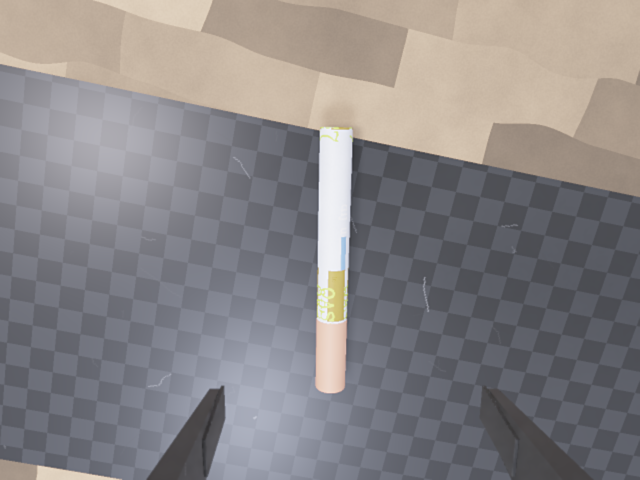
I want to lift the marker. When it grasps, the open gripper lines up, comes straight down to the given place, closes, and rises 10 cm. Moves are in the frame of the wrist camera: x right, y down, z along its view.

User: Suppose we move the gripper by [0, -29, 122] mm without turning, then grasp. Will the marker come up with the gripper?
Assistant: No

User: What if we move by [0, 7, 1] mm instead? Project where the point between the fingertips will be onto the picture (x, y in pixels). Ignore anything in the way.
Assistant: [352, 424]

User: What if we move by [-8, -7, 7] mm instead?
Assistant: [324, 369]

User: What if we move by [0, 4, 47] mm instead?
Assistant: [344, 371]

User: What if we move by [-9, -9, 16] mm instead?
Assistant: [318, 353]

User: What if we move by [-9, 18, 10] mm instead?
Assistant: [319, 450]

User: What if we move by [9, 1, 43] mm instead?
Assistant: [371, 365]

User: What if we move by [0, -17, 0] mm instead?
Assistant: [353, 340]

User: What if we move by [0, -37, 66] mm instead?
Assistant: [342, 255]
